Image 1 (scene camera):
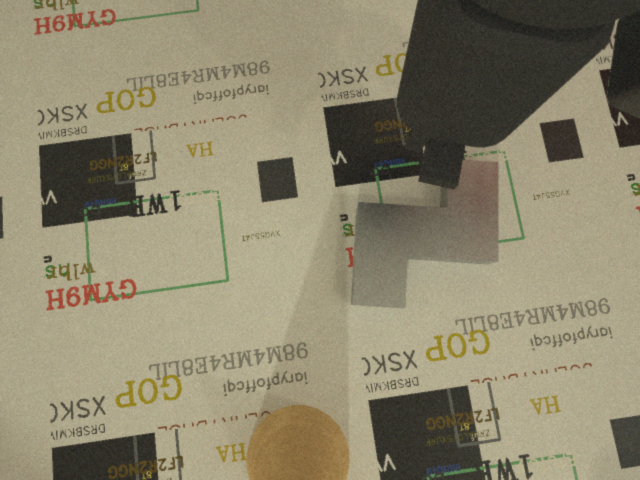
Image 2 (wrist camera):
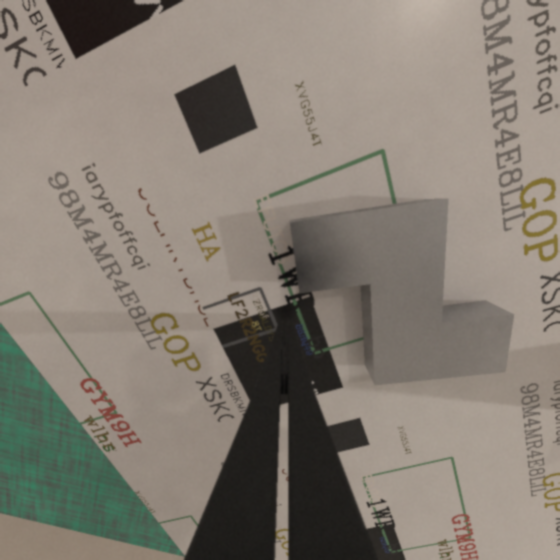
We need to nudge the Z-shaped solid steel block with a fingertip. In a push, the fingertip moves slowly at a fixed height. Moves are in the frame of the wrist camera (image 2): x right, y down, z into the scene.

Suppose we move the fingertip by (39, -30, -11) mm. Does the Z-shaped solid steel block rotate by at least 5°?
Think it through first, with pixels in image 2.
The push goes from (285, 331) to (378, 264).
In image 2, it goes mostly right.
The center of mass is at (398, 297).
The push's line passes above the center of mass.
Pushing right, above the center of mass, turns it clockwise.
Answer: Yes.

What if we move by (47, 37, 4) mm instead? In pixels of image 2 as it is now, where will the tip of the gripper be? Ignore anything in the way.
(383, 406)
